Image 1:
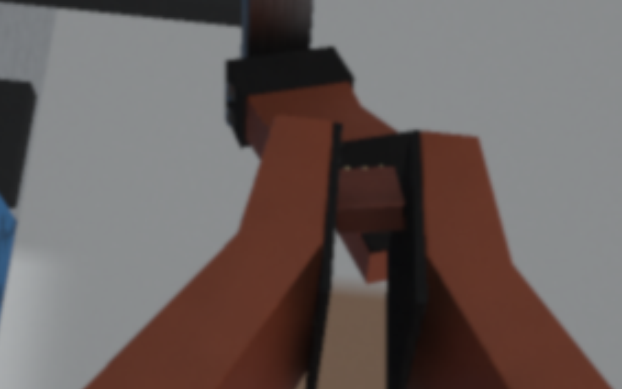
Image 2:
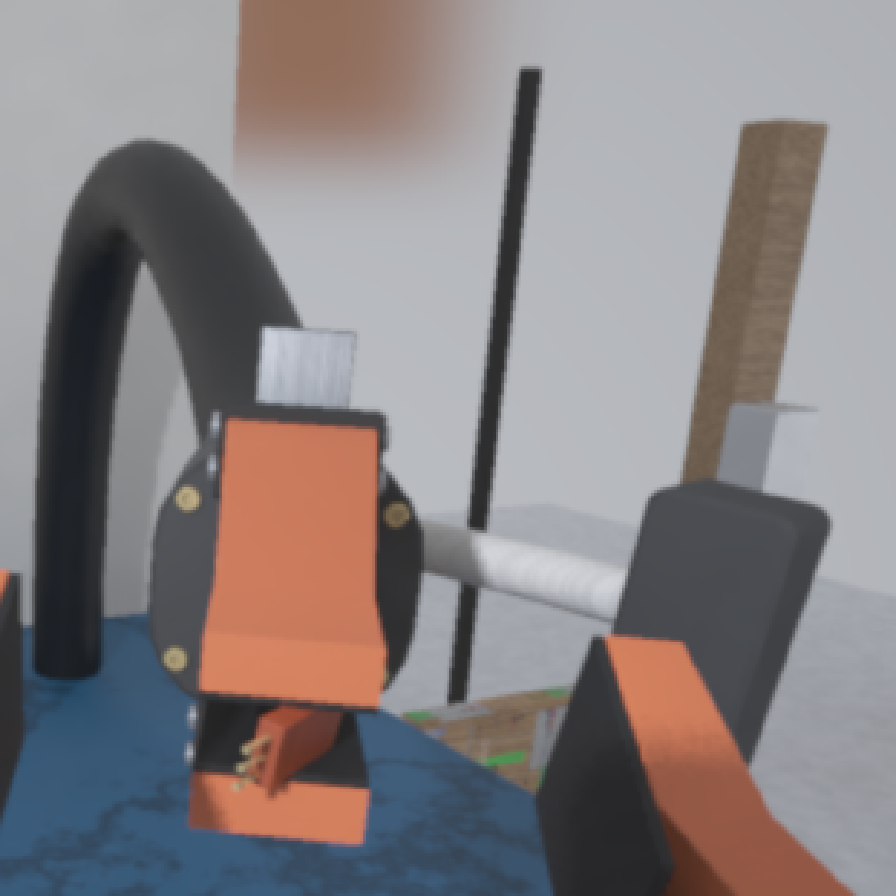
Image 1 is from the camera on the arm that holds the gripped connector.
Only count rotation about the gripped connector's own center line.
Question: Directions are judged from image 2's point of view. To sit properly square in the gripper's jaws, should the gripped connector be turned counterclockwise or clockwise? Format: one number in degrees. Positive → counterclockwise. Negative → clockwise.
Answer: 10
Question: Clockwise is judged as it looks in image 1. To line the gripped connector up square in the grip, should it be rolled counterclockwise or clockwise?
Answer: Clockwise
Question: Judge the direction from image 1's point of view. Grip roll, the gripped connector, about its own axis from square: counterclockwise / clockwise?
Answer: Counterclockwise
